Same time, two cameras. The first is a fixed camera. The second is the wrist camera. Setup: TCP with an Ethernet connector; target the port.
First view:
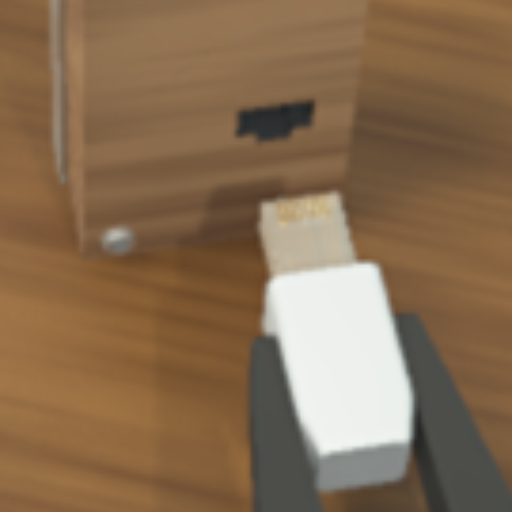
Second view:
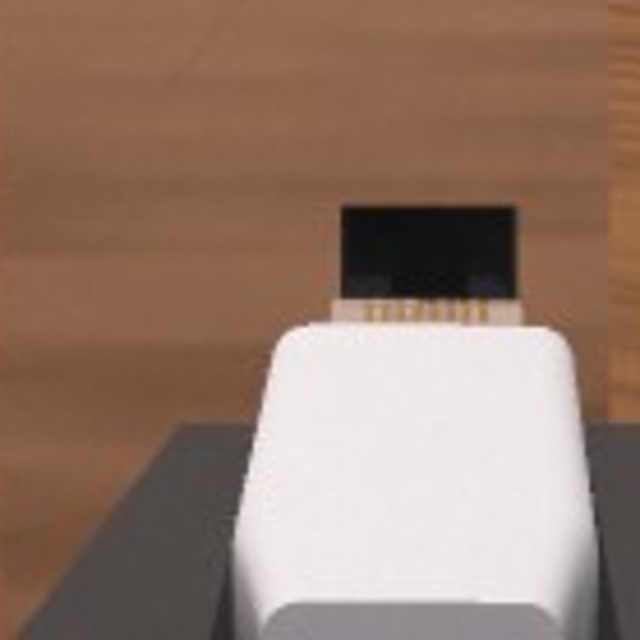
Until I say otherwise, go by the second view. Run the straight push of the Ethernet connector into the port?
Yes. It's lined up and straight, so slide it straight in.
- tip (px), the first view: (298, 209)
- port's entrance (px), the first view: (275, 118)
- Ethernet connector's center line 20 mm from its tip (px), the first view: (327, 323)
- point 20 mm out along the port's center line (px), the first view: (303, 226)
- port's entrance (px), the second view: (429, 257)
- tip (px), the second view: (427, 352)
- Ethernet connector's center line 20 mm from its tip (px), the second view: (421, 494)
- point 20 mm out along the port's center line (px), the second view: (426, 369)
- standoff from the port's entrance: 16.8 mm
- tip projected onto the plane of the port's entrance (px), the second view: (429, 259)
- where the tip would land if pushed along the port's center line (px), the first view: (275, 119)
